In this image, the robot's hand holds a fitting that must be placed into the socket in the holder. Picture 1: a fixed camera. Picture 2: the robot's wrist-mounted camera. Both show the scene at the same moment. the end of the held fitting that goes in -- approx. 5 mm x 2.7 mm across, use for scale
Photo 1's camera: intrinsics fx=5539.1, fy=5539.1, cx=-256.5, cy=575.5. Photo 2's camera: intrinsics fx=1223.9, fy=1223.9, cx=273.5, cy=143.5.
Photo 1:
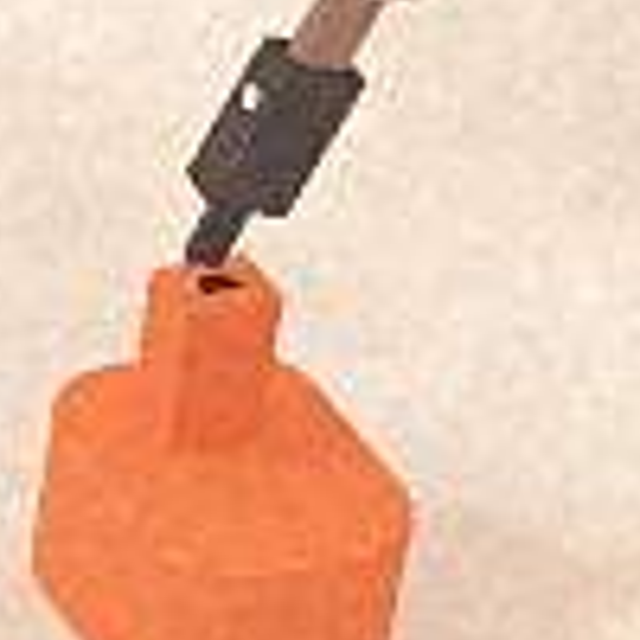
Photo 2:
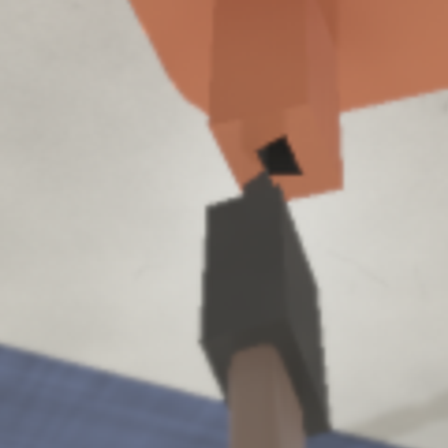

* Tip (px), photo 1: (196, 259)
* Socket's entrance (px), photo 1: (217, 283)
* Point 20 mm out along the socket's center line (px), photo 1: (243, 129)
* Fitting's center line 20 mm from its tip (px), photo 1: (281, 117)
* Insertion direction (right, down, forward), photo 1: [-0.09, 0.80, 0.60]
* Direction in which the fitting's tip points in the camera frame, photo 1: [-0.41, 0.74, 0.54]
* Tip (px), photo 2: (261, 193)
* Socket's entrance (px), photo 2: (277, 159)
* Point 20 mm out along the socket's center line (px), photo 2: (278, 341)
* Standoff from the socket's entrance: 2.1 mm
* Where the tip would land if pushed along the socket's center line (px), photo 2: (261, 176)
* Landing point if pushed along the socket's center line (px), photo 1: (194, 275)
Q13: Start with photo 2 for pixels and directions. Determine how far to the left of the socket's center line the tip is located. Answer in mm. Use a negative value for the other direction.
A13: 1.5
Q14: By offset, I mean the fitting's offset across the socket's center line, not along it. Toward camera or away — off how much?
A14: 2.4 mm away from the camera.
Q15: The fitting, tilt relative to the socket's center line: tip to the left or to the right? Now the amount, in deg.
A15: 1° left
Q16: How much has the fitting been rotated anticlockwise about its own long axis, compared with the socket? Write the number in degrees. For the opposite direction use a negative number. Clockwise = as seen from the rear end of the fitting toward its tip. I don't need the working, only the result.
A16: 0
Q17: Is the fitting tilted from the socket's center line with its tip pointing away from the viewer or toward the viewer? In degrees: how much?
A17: 19° away
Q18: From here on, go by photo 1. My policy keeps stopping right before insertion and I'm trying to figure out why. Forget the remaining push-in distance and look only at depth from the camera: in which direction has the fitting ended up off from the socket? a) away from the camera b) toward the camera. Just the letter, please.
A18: a
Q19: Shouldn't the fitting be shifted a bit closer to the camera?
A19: Yes
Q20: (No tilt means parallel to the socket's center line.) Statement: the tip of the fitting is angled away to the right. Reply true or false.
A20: false
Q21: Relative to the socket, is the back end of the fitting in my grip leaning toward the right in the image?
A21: Yes
